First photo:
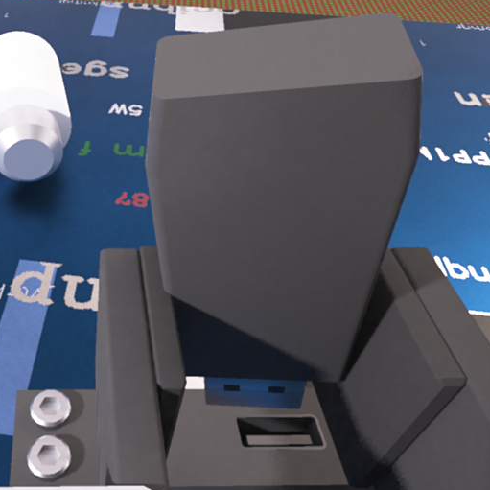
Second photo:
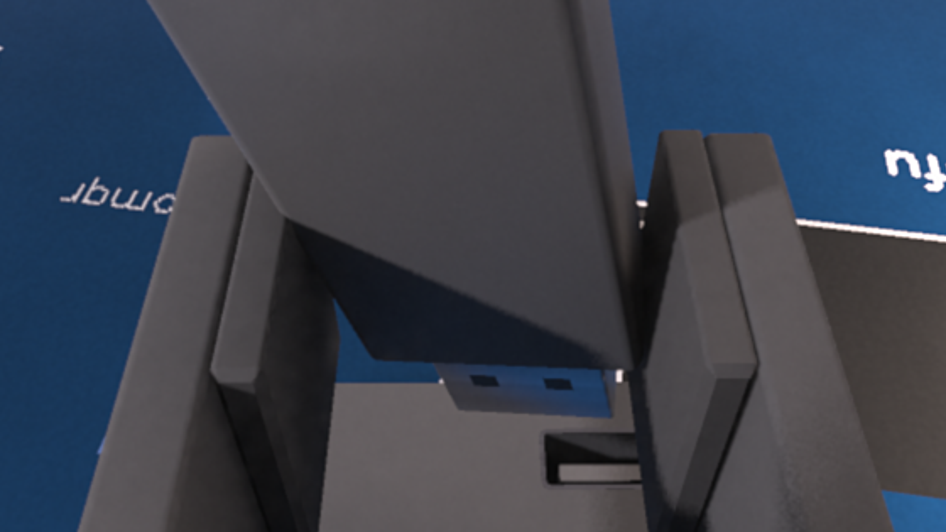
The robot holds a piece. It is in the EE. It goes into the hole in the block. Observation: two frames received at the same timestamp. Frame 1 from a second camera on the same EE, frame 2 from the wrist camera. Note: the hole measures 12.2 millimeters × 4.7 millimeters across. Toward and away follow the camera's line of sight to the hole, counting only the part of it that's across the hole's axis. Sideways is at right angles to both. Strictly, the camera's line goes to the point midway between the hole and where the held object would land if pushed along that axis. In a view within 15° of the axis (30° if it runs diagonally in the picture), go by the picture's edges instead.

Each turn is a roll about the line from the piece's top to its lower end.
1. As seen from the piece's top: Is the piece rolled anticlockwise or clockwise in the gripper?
clockwise

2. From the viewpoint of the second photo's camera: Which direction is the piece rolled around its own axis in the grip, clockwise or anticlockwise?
clockwise

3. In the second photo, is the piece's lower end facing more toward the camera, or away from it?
away
